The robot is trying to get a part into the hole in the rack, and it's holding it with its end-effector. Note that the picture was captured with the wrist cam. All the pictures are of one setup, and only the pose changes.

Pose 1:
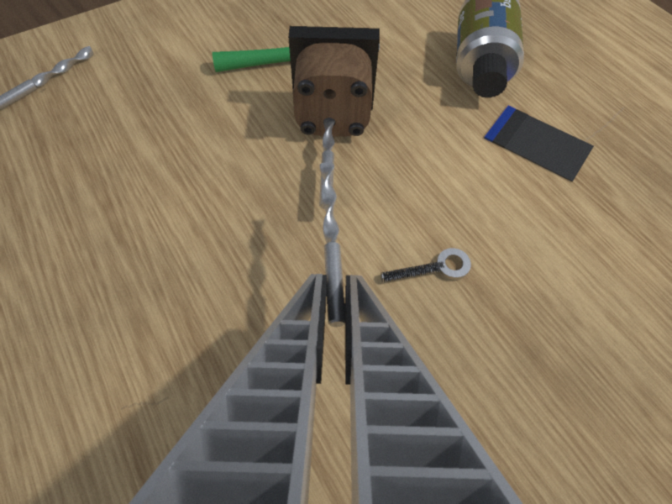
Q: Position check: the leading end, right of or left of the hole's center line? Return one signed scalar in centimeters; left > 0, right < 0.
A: -0.02
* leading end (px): (327, 164)

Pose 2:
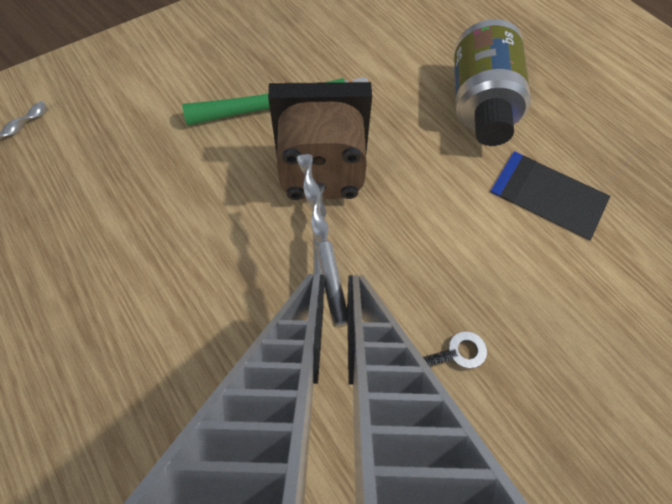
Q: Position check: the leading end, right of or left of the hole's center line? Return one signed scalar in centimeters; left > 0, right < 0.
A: 0.46
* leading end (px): (304, 156)

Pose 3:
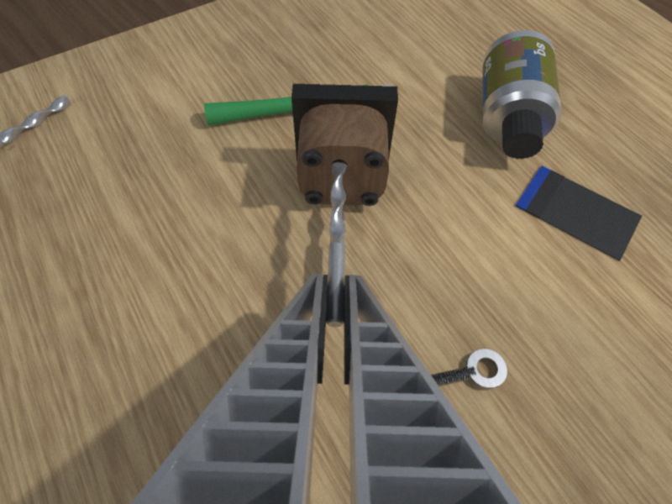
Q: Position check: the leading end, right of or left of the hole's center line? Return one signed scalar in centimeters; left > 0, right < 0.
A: 0.00
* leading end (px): (339, 164)

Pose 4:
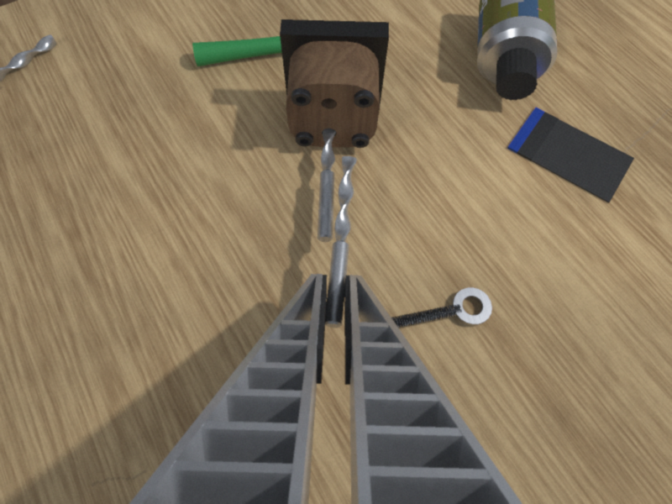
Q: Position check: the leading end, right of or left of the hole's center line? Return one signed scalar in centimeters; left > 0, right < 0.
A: -0.73
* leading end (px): (349, 158)
